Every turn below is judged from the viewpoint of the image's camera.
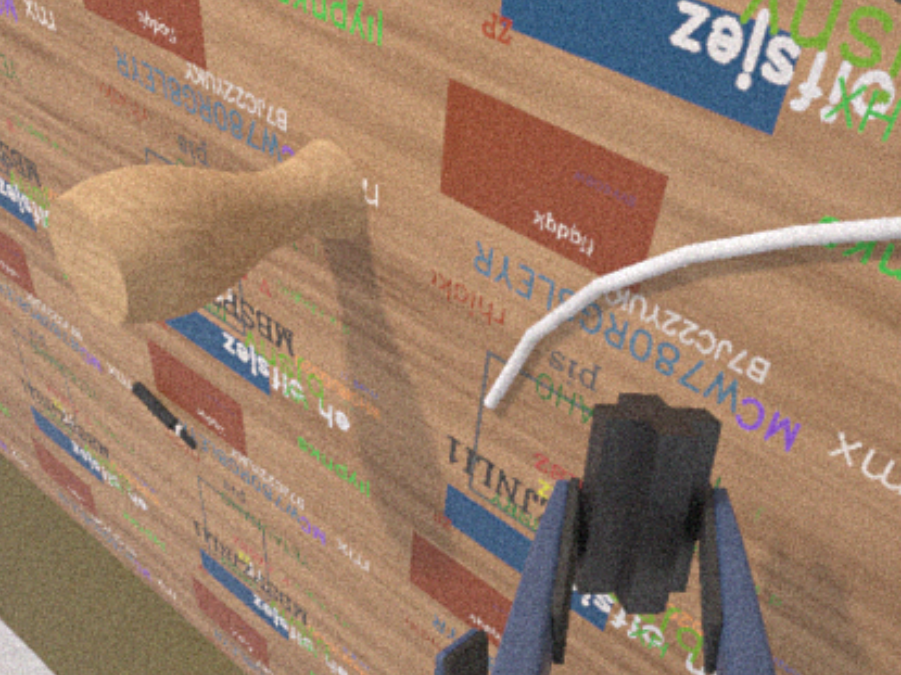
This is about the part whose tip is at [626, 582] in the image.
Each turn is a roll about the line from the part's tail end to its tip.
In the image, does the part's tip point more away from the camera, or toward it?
away
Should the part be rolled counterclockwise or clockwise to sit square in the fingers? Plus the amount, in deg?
20 degrees clockwise
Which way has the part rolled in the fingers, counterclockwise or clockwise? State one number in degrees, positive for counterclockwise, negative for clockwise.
20
